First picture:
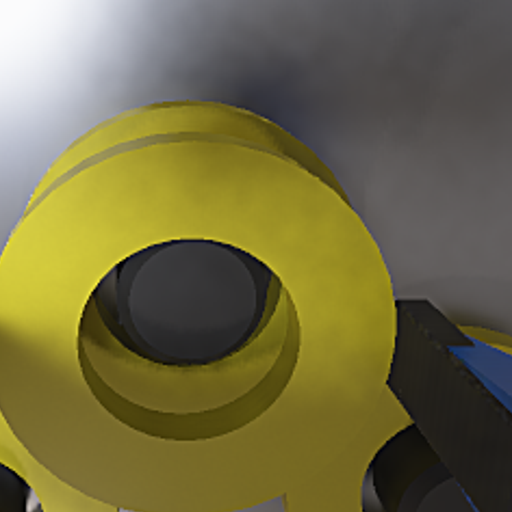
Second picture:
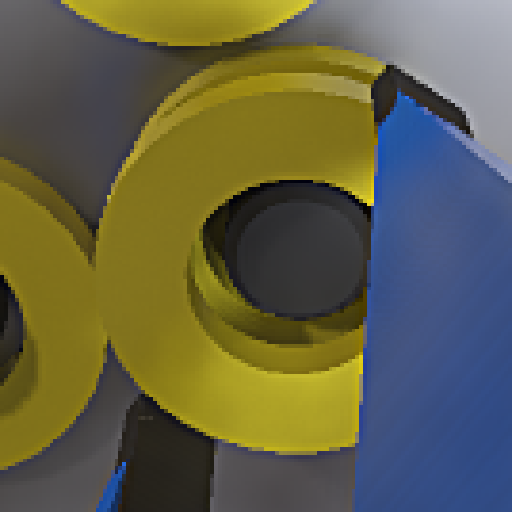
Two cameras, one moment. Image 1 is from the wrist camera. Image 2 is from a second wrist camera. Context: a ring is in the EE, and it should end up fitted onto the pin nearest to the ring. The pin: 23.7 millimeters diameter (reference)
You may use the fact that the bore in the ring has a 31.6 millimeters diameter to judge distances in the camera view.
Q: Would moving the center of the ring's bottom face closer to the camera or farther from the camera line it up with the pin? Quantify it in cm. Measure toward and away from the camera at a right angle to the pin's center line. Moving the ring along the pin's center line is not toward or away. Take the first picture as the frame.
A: 0.16 cm closer
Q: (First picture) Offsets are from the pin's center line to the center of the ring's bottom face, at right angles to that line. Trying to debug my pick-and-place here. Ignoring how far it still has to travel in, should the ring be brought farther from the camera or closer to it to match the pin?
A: Closer
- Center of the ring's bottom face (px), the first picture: [183, 321]
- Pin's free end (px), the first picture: [192, 301]
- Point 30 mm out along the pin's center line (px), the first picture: [220, 404]
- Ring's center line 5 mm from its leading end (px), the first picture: [186, 336]
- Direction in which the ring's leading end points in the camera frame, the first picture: [0.00, -0.27, 0.96]
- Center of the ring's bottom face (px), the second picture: [295, 253]
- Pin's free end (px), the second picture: [300, 259]
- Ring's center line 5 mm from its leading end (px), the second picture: [295, 270]
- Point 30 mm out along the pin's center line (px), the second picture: [301, 374]
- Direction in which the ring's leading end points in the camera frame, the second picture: [0.01, -0.26, 0.96]
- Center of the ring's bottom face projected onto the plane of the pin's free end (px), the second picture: [295, 244]
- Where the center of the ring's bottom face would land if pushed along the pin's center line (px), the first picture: [181, 313]
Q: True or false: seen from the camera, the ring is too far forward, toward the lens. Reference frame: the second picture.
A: True
